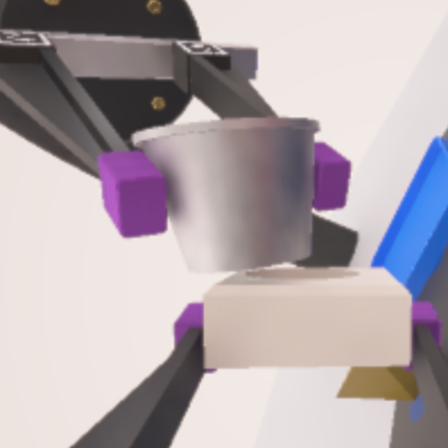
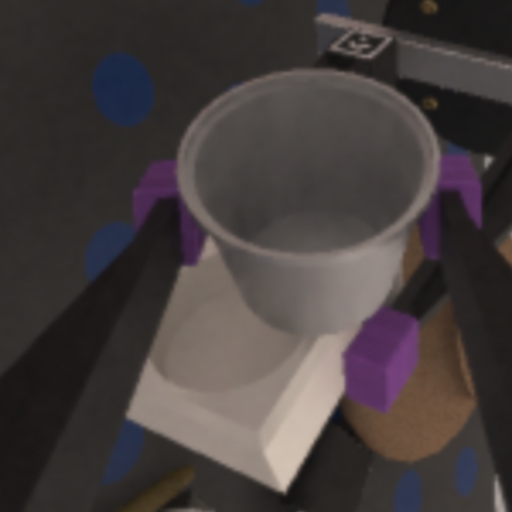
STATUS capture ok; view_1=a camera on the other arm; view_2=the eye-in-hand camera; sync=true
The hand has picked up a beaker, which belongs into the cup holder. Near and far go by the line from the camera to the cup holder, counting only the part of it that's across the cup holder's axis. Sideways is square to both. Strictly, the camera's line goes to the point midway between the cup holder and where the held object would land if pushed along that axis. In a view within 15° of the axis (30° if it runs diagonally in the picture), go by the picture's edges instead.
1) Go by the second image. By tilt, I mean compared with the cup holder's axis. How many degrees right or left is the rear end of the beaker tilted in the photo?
7° right.
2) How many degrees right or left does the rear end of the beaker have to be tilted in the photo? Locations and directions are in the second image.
7° left.
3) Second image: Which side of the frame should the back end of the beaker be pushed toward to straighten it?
Left
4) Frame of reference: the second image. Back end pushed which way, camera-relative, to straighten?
Away from the camera.
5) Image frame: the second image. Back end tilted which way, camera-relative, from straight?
Toward the camera.
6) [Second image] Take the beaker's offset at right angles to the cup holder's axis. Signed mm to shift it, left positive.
19 mm
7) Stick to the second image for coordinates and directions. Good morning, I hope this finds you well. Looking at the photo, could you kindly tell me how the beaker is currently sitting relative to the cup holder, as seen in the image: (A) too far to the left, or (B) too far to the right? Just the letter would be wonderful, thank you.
B
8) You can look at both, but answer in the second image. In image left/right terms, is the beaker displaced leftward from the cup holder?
No
